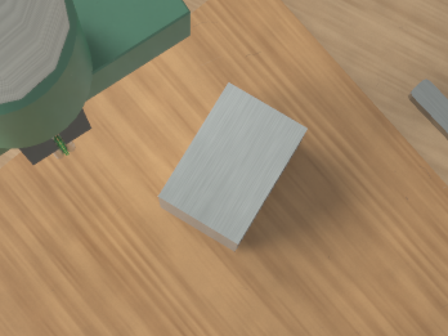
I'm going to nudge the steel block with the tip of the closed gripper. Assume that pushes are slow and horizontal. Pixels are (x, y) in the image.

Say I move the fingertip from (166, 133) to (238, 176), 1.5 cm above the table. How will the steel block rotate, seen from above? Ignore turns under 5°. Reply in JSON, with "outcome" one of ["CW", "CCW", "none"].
{"outcome": "none"}
